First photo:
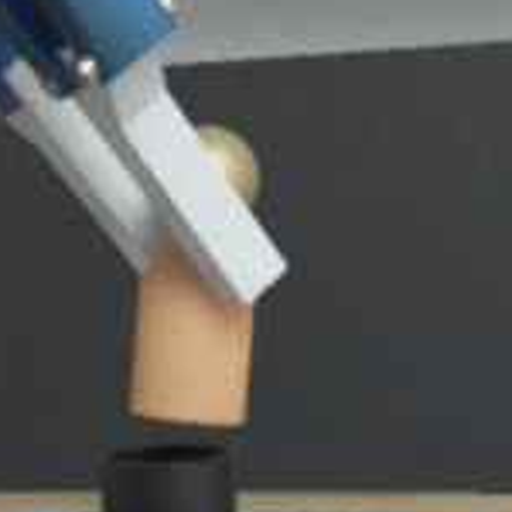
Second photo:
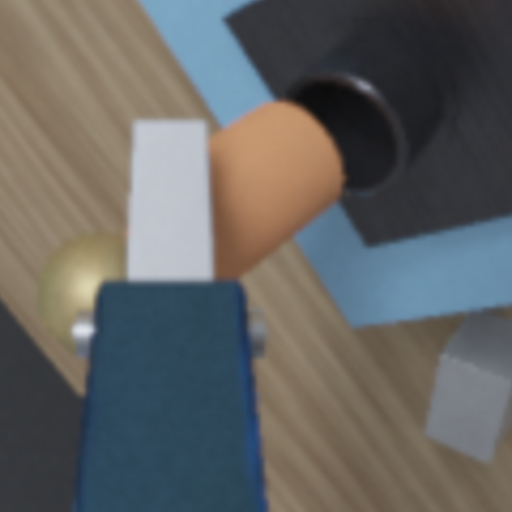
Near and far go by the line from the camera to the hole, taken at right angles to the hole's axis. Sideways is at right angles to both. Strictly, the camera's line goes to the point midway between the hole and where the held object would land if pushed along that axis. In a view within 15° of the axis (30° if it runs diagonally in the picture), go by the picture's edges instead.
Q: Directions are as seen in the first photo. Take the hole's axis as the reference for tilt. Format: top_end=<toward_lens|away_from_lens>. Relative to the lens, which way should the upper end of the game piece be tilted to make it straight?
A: top_end=toward_lens

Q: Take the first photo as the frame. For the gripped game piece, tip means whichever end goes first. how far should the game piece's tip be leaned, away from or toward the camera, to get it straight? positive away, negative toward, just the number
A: +3°

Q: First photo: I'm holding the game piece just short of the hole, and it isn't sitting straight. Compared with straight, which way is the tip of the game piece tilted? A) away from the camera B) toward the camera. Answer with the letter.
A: B

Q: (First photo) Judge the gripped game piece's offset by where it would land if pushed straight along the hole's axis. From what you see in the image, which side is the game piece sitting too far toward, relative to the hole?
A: The right

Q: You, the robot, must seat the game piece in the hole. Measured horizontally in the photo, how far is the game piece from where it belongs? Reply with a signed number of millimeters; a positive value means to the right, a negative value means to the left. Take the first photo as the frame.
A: +3.4 mm

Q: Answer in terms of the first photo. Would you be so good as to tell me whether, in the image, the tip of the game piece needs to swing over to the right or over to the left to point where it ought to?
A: It needs to swing 8° over to the right.

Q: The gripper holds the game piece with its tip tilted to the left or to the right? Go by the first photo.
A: The tip is tilted to the left.

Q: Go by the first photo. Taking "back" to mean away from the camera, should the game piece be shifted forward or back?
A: forward
